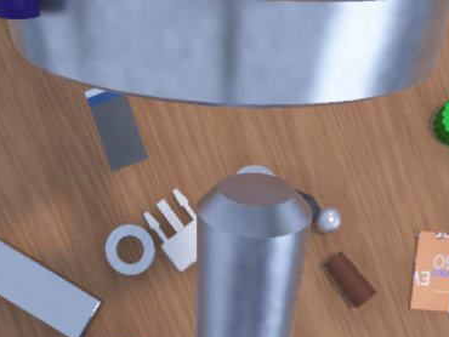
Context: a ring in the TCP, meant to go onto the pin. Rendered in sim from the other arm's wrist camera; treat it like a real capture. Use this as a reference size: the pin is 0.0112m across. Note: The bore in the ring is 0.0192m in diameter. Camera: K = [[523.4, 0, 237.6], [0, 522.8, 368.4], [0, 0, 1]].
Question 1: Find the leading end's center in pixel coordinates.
(228, 41)
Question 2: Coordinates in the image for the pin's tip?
(256, 188)
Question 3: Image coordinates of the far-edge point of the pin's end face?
(256, 172)
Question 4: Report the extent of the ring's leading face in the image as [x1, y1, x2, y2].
[15, 3, 434, 109]
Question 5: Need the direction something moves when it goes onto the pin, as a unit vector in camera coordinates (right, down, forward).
[-0.06, 0.73, 0.69]
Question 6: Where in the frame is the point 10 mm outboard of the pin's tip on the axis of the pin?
(266, 69)
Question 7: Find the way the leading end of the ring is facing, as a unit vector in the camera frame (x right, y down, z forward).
[-0.05, 0.72, 0.69]
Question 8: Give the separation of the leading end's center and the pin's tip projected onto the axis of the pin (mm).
11.2 mm
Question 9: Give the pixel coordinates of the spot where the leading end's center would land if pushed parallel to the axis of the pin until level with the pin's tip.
(223, 174)
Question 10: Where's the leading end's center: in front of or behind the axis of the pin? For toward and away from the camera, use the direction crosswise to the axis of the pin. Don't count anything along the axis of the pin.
Behind
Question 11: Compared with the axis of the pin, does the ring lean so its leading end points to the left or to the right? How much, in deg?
Right, 0.3°
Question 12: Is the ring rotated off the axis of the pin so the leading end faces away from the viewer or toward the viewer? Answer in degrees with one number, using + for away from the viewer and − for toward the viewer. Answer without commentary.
0.3
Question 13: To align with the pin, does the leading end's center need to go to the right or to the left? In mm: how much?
Right, 3.2 mm
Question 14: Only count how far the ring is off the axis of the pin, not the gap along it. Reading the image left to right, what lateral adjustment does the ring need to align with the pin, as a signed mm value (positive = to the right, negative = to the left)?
+3.2 mm
